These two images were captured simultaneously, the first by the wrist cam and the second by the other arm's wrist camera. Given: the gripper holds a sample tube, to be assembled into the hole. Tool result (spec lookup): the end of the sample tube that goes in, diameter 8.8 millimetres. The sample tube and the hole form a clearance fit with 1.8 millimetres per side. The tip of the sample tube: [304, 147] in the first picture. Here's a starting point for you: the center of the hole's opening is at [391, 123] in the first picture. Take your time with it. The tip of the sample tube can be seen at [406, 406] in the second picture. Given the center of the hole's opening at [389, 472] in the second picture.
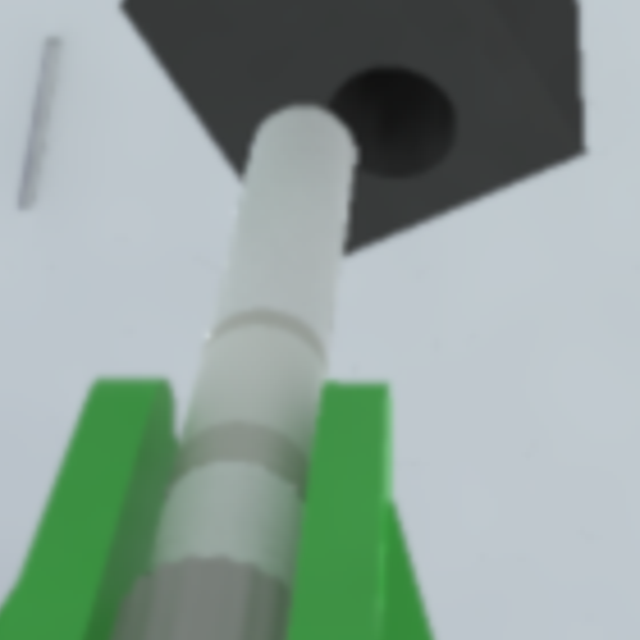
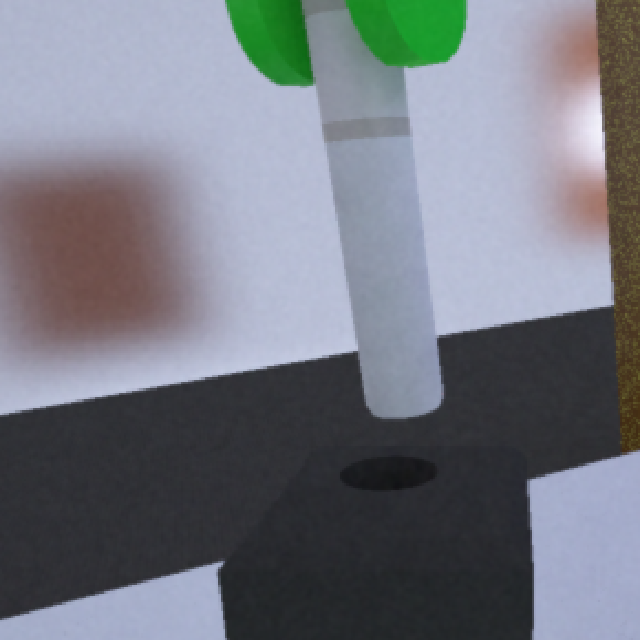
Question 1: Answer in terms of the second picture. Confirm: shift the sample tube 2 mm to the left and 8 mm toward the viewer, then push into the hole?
No. That move goes the wrong way. Tilt the sample tube's rear end 5 degrees to the right, pivoting on its tip. Move the sample tube 2 mm to the left and 8 mm away from the viewer. Then push it straight in.
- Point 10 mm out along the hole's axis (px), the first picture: [381, 188]
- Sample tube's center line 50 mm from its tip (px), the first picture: [217, 617]
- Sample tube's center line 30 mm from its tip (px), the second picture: [366, 126]
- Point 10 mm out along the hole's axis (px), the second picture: [385, 396]
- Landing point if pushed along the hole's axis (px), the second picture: [409, 493]
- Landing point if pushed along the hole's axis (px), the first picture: [321, 79]
